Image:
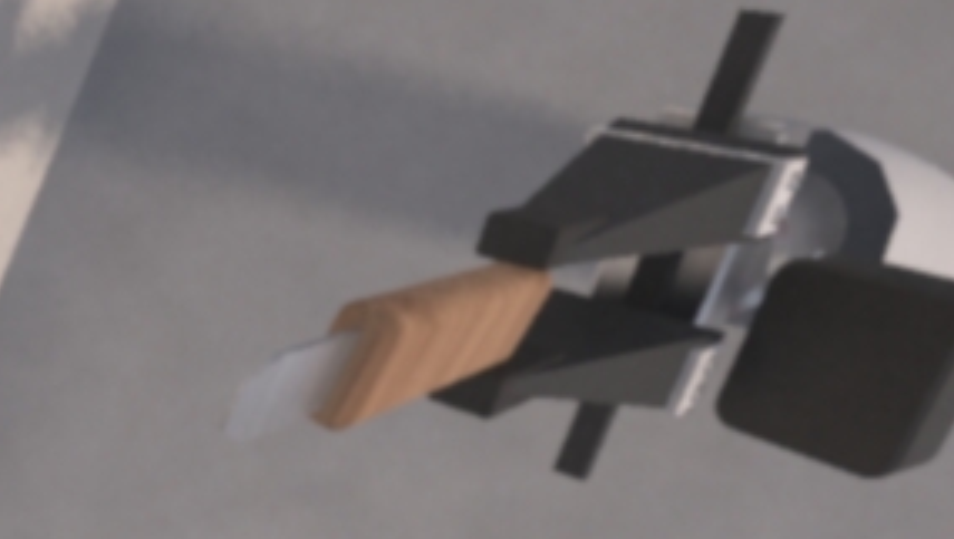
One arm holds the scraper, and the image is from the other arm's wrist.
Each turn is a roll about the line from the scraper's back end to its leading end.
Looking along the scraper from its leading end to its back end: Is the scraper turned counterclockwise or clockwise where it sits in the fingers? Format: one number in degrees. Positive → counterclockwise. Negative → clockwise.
-11

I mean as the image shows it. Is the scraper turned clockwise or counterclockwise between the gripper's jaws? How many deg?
Clockwise, 11°

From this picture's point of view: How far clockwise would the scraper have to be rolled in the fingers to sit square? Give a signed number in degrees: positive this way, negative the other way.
-11

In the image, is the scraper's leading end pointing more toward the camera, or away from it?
Toward

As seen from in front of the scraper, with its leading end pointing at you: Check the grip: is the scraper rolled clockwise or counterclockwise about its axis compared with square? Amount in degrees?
Clockwise, 11°
